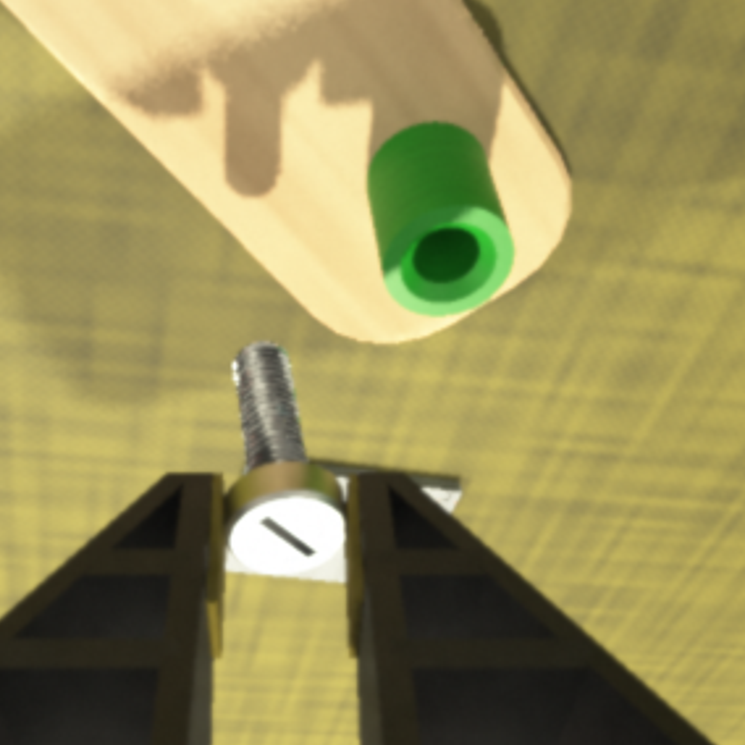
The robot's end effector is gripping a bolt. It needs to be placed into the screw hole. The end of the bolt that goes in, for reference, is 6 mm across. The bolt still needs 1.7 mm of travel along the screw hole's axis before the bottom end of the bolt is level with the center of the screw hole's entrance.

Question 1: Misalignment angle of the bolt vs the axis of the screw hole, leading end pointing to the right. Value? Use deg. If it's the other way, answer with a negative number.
-3

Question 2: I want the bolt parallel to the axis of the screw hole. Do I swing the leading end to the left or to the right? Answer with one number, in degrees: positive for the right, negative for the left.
3

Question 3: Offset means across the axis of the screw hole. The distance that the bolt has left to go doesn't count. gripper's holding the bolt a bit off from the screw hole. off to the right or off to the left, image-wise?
to the left

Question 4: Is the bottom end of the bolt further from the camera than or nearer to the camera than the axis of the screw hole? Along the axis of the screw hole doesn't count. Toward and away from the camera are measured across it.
further

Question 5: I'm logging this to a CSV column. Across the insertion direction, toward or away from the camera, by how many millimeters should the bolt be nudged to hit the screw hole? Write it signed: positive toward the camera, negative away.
7

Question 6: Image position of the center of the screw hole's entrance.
(448, 264)

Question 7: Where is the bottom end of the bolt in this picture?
(261, 361)

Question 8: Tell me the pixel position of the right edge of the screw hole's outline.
(482, 258)

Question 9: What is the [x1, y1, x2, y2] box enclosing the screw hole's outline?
[414, 235, 482, 292]

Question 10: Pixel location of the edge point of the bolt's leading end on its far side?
(266, 382)

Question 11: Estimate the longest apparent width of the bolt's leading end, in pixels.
55 px

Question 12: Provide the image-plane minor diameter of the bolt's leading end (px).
42 px

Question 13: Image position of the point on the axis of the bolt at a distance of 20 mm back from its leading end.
(283, 506)

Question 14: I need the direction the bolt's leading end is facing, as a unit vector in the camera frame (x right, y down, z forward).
[-0.12, -0.78, 0.61]

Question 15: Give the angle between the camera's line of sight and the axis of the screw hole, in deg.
38 deg

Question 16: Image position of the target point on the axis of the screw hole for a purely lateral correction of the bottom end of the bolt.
(450, 275)

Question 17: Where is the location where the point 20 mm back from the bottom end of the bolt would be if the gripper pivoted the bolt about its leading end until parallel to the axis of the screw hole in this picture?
(271, 508)

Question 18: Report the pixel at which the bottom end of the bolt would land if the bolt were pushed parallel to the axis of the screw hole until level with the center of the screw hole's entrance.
(260, 351)
